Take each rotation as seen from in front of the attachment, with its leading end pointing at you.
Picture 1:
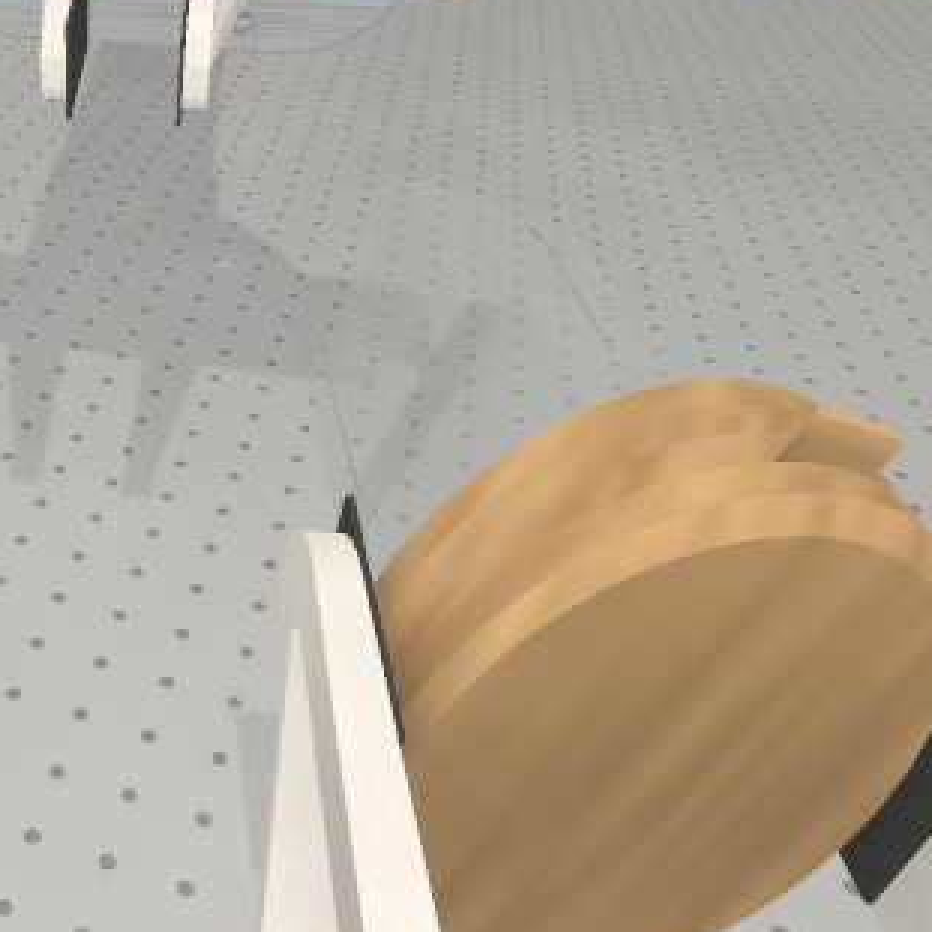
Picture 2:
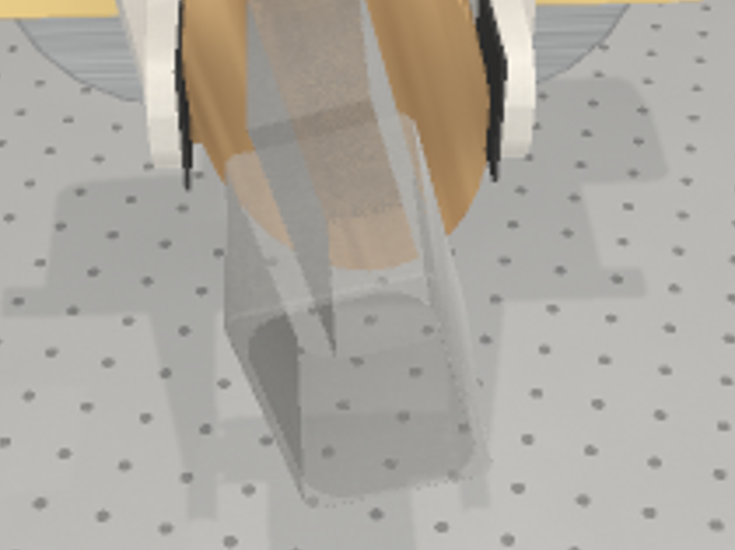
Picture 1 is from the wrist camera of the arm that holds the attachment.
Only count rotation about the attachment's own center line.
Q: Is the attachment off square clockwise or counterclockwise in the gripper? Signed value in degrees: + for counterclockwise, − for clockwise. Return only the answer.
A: 15
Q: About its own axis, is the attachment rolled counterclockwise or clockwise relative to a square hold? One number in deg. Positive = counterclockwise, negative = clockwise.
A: 15
